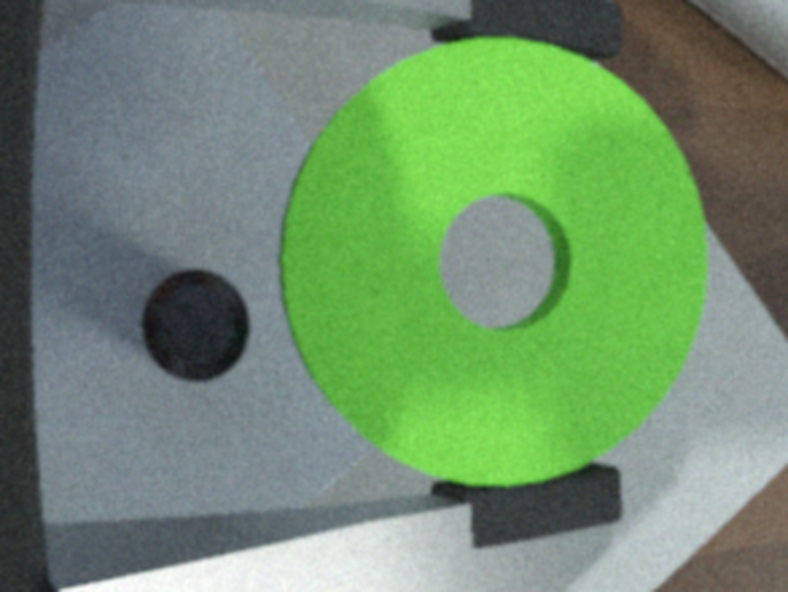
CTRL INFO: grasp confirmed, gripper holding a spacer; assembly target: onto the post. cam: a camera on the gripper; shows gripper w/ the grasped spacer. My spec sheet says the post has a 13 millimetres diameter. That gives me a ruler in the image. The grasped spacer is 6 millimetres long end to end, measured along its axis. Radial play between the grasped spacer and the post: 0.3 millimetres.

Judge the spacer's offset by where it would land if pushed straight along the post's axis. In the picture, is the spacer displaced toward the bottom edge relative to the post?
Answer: No
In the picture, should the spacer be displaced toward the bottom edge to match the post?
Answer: Yes
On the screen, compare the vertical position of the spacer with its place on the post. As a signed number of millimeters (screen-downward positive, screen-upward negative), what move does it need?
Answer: +6.8 mm
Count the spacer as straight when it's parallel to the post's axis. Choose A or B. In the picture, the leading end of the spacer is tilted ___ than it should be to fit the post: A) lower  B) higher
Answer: B
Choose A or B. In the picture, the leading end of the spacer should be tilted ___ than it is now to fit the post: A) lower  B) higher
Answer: A
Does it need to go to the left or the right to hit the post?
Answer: left
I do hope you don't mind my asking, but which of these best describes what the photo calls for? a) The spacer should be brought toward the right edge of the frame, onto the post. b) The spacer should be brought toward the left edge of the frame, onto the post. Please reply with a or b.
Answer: b
